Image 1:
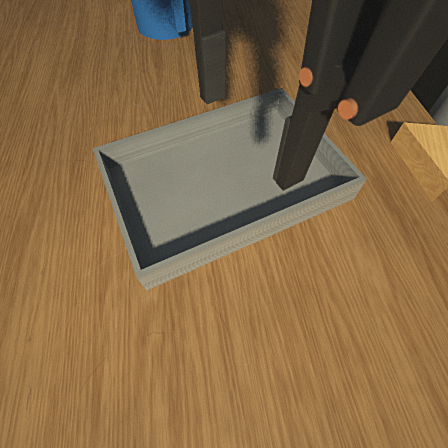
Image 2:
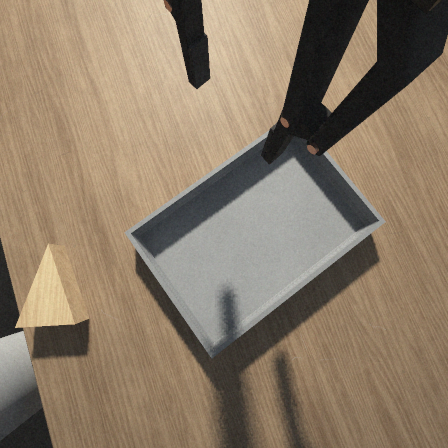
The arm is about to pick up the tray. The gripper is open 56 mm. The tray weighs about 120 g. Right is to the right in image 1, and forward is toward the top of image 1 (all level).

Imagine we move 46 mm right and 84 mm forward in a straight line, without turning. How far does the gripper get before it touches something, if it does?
All the way
